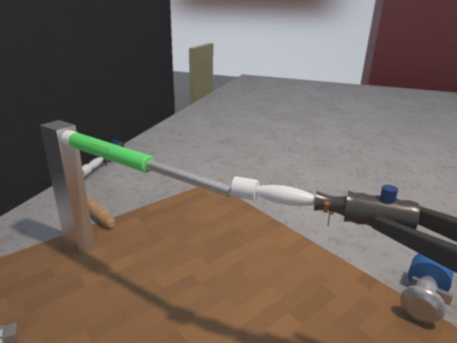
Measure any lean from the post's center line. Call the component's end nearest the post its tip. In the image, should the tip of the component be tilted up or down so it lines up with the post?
up

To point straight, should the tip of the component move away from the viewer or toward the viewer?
away

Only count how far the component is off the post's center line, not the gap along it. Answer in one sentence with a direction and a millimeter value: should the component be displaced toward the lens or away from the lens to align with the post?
It should be displaced 3.3 mm away from the lens.

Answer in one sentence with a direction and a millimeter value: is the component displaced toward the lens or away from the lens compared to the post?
It is displaced 3.3 mm toward the lens.

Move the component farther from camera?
Yes

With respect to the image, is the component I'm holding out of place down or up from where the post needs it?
up

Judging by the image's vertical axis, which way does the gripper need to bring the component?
Down

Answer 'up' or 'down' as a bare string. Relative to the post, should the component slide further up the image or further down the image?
down
